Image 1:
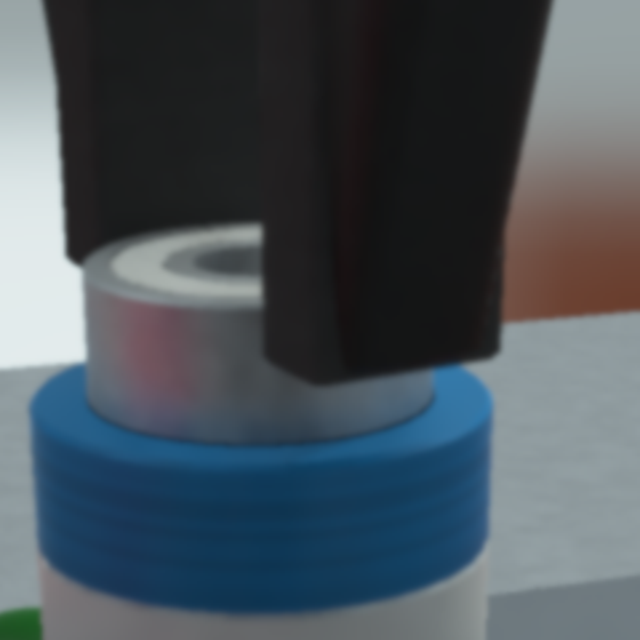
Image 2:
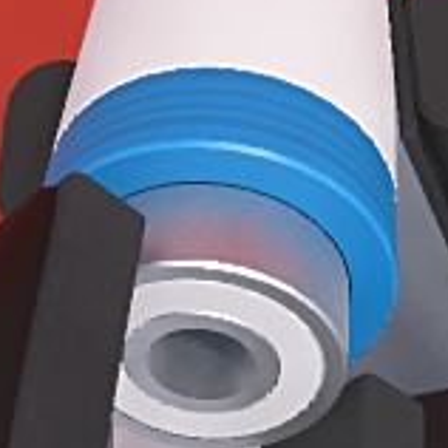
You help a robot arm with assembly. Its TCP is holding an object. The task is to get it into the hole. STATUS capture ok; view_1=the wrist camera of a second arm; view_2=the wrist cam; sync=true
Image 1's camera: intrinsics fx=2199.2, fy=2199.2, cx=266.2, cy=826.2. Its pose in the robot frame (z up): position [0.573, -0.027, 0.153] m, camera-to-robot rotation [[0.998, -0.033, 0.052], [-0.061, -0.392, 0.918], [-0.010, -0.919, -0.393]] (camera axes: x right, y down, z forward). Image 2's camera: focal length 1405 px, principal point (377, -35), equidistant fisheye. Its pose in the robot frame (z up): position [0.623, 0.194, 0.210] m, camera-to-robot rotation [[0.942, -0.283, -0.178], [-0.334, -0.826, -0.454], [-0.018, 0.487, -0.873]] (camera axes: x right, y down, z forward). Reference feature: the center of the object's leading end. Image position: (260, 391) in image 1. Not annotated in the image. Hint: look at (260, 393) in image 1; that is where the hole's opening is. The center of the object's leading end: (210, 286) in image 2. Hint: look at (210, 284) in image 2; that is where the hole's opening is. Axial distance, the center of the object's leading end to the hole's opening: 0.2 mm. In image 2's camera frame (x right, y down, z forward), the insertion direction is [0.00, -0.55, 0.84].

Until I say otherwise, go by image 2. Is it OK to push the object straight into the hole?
Yes. It's lined up and straight, so guide it straight in.
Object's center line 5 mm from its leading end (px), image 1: (259, 318)
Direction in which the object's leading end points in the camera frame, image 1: [0.01, 0.89, 0.46]
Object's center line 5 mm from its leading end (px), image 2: (205, 329)
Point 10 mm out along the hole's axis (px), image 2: (200, 373)
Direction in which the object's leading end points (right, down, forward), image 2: [0.00, -0.55, 0.84]
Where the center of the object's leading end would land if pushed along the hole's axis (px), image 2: (210, 285)
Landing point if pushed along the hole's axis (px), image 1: (260, 393)
